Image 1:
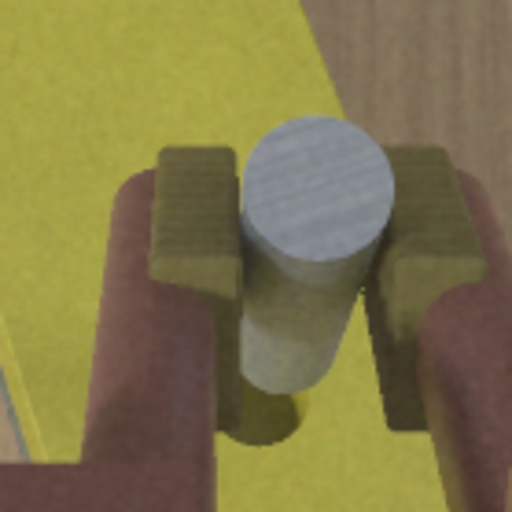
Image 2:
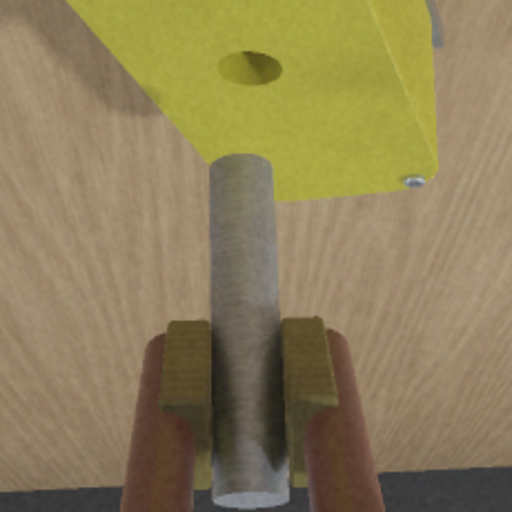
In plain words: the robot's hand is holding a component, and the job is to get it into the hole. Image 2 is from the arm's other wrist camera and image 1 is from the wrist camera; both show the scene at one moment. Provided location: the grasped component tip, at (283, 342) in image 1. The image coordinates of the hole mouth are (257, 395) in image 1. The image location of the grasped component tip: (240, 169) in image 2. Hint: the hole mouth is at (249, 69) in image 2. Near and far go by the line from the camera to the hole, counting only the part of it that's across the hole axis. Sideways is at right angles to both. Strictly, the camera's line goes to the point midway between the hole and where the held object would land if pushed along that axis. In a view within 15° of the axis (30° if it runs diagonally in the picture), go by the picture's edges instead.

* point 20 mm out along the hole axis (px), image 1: (280, 342)
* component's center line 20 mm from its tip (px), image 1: (295, 292)
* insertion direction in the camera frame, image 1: [-0.07, 0.31, 0.95]
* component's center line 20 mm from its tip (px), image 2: (244, 290)
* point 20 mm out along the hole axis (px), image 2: (244, 181)
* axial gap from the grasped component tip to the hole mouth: 17.6 mm
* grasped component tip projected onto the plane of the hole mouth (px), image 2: (245, 71)
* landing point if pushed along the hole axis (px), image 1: (263, 389)
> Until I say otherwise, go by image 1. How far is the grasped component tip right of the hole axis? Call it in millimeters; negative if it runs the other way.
0.3
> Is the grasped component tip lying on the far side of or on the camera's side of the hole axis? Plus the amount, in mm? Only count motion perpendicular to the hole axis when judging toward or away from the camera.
0.9 mm to the far side
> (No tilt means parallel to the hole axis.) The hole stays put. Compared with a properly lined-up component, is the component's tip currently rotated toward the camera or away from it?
The tip is rotated 5.4° away from the camera.
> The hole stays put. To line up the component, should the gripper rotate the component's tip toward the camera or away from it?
Rotate the tip 5.4° toward the camera.
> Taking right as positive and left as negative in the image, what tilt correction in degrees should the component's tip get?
-2.3°
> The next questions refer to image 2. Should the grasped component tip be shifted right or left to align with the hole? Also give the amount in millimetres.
0.6 mm right
